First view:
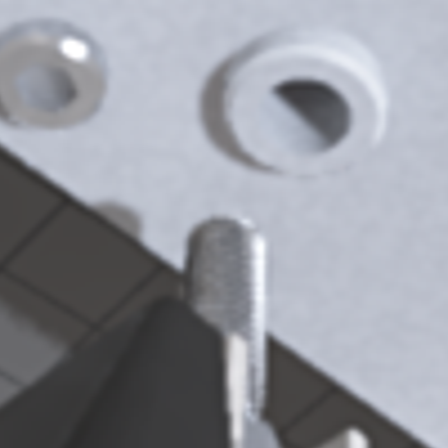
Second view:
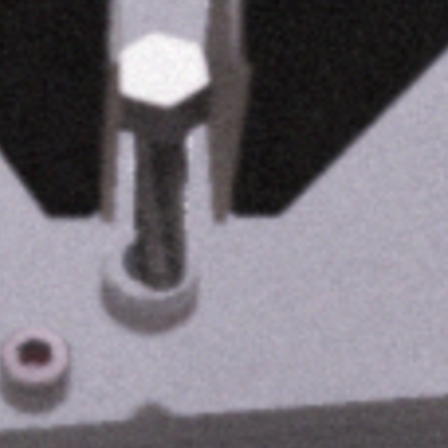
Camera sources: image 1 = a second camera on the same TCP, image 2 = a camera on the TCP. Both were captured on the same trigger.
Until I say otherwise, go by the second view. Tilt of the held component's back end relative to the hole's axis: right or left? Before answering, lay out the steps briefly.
Tip at (160, 273)
20 mm back along its center line: (160, 70)
If it were straight, that would be at (180, 90)
The difference has a component of 21.8 px left
At about 15.49 px/mm, that's 21.8 / 15.49 = 1.4 mm
Its back end leans asin(1.4 / 20) = 4° that way, so its tip points right
=> left

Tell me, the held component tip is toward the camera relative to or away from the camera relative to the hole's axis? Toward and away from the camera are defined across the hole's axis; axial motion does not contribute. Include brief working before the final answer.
The second view: tip at (160, 273), hole at (150, 260)
The first view: tip at (226, 245), hole at (304, 117)
Let g be the gap along the axis, d the offset away from the second view's camera, and s the offset to the right in the second view
s ≈ 0.9 mm
In the second view it looks -0.8 mm out along the axis: 0.58 g + 0.81 d = -0.8
In the first view it looks 6.4 mm out along the axis: 0.61 g - 0.49 d + 0.63 s = 6.4
Solving: g = 5.6 mm, d = -5.0 mm
=> toward

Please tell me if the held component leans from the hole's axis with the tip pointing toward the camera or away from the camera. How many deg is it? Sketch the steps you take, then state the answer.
Tip at (160, 273)
20 mm back along its center line: (160, 70)
If it were straight, that would be at (180, 90)
The difference has a component of 19.8 px away from the camera
At about 12.29 px/mm, that's 19.8 / 12.29 = 1.6 mm
Its back end leans asin(1.6 / 20) = 5° that way, so its tip points toward the camera
=> toward, 5 degrees

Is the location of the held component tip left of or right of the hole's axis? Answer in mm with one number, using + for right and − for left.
0.9

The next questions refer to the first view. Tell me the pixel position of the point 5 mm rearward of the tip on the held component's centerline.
(223, 306)

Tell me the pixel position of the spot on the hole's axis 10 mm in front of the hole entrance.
(297, 251)

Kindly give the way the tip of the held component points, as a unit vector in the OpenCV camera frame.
[-0.03, -0.67, 0.74]

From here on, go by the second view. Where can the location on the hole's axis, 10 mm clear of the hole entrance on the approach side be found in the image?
(158, 180)

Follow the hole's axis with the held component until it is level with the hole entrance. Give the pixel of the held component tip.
(156, 315)

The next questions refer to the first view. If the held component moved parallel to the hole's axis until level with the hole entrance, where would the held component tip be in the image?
(233, 173)
